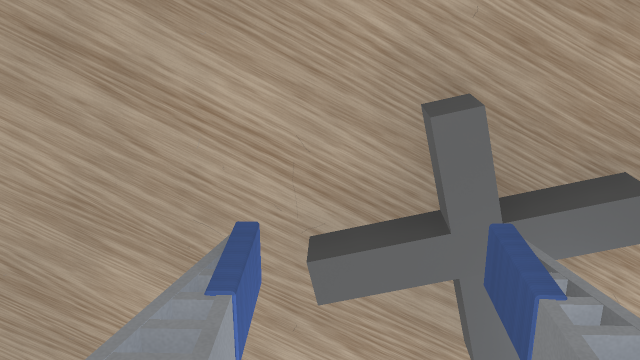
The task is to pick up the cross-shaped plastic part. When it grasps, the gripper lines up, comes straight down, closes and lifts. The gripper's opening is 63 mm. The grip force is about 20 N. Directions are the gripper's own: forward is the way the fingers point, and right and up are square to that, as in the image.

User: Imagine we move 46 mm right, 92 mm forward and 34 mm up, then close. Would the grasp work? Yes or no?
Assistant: No

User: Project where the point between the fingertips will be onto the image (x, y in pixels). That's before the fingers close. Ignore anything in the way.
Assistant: (474, 82)

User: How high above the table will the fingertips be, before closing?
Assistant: 15 mm

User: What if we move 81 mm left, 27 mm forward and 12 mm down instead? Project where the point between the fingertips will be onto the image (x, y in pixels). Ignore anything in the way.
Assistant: (124, 248)

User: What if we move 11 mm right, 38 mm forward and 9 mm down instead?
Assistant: (397, 231)

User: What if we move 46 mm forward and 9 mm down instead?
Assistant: (365, 222)

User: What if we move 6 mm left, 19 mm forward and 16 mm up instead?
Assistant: (351, 178)
